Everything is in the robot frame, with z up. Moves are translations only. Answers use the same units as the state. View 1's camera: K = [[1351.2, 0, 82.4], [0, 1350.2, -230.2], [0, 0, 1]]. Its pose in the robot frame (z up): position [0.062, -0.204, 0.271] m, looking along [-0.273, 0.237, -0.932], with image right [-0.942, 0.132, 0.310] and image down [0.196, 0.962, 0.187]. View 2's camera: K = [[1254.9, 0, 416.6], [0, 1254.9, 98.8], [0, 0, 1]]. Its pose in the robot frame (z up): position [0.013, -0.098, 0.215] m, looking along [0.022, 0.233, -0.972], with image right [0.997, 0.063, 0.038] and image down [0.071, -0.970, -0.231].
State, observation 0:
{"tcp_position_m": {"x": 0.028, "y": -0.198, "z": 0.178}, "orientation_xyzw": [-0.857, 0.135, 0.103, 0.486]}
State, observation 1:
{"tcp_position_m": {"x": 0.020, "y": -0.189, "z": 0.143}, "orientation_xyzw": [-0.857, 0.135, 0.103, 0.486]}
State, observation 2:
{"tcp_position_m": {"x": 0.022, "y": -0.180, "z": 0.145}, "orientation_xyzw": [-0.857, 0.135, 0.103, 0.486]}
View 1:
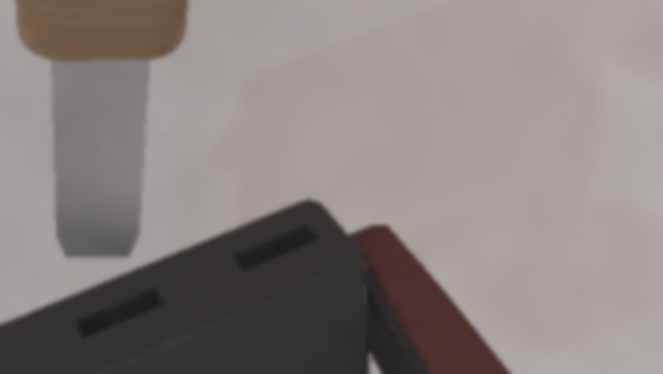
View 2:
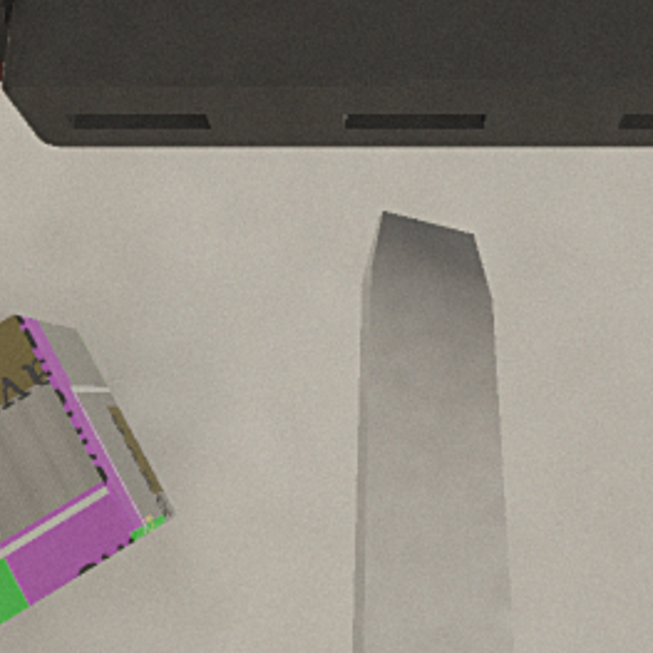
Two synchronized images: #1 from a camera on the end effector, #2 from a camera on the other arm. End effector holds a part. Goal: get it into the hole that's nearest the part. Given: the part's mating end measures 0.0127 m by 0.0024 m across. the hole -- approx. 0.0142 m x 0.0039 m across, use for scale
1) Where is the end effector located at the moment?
{"x": 0.022, "y": -0.180, "z": 0.145}
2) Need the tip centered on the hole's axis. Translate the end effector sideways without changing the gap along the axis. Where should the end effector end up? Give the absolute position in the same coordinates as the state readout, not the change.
{"x": 0.021, "y": -0.179, "z": 0.148}
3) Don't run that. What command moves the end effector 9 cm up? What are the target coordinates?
{"x": 0.022, "y": -0.180, "z": 0.235}
